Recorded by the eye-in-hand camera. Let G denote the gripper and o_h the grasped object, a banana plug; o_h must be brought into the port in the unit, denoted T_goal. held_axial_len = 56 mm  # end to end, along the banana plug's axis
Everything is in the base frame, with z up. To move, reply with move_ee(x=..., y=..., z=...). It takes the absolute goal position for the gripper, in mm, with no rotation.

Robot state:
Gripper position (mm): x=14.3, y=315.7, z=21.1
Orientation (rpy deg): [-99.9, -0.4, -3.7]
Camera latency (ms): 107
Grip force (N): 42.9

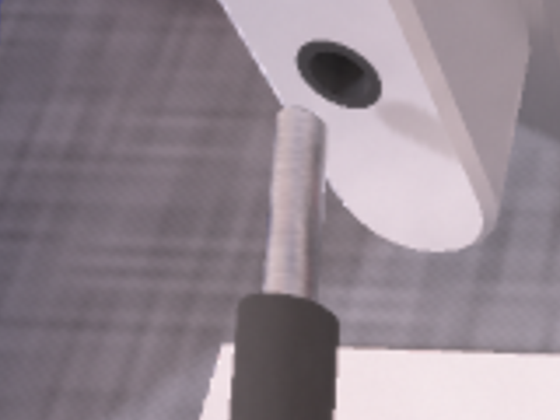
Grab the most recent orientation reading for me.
[-99.9, -0.4, -3.7]
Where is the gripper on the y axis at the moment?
315.7 mm
